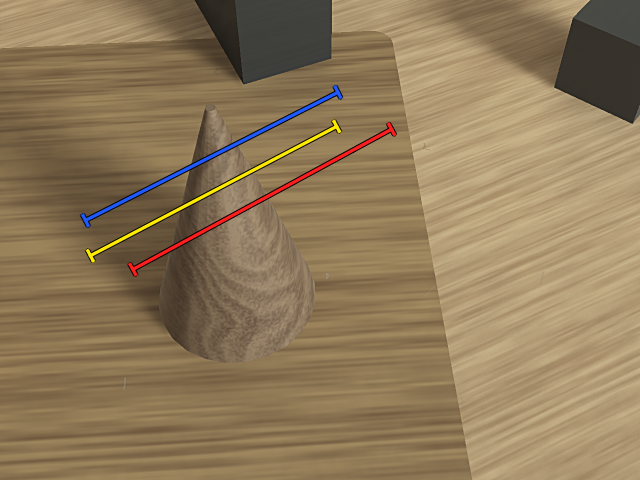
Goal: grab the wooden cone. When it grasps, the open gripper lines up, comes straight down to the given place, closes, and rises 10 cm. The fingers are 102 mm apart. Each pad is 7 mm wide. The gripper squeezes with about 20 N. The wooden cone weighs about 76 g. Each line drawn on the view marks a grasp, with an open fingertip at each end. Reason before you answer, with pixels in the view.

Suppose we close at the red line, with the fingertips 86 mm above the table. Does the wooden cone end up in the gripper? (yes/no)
Open fingertips: (132, 269) and (391, 129)
Way in: clear.
Between the pads: nothing. They close 17 mm to the side of it.
Answer: no
